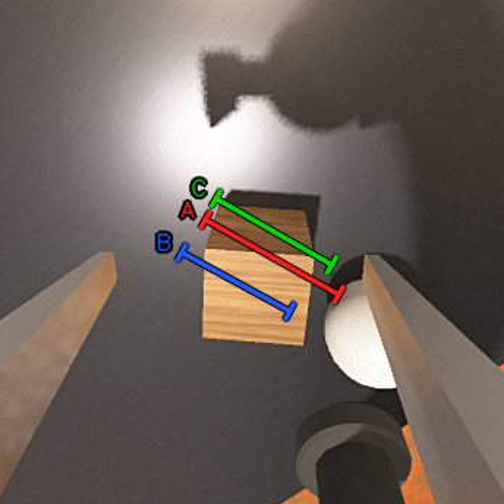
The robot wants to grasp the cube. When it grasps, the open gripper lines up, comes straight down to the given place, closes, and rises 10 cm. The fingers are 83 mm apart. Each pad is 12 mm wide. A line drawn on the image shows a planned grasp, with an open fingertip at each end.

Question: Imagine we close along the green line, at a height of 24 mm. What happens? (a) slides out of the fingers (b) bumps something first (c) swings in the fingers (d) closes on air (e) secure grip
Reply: a
